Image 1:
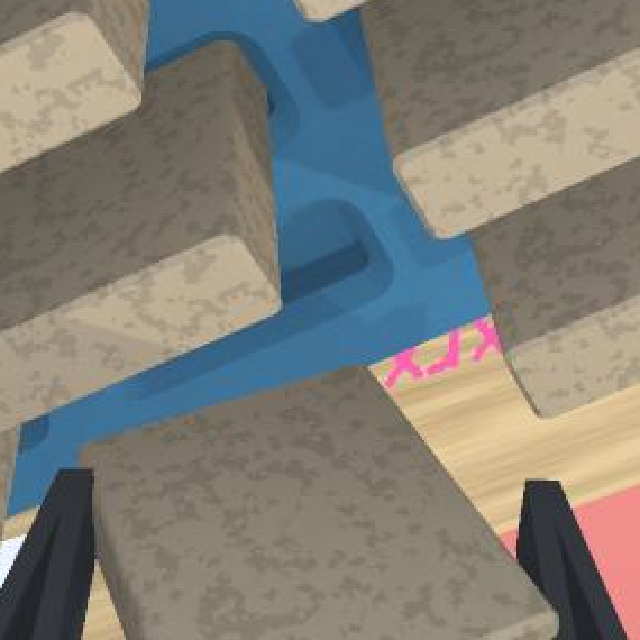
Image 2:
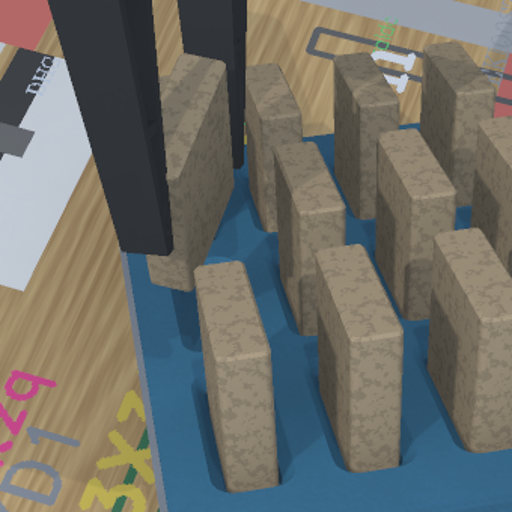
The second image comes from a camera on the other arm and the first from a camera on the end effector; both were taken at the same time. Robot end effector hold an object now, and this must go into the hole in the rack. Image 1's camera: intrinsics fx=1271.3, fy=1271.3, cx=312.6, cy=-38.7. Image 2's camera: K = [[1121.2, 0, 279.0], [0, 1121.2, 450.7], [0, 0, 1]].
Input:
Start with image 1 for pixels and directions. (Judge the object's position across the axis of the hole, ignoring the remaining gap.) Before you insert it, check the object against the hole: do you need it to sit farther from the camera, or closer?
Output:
Closer
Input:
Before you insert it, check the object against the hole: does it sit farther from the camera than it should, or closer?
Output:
Farther
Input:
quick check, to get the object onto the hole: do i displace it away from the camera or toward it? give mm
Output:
toward the camera, 2 mm
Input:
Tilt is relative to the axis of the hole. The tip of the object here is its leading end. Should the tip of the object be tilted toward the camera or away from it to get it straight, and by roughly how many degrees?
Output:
Toward the camera, 8°
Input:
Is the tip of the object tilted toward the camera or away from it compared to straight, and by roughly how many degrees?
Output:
Away from the camera, 8°
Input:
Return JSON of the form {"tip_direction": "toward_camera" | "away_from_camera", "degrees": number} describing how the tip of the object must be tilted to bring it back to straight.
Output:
{"tip_direction": "toward_camera", "degrees": 8}
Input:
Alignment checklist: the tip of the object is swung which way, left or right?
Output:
left
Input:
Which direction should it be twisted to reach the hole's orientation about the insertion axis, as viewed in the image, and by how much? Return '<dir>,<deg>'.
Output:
counterclockwise,27
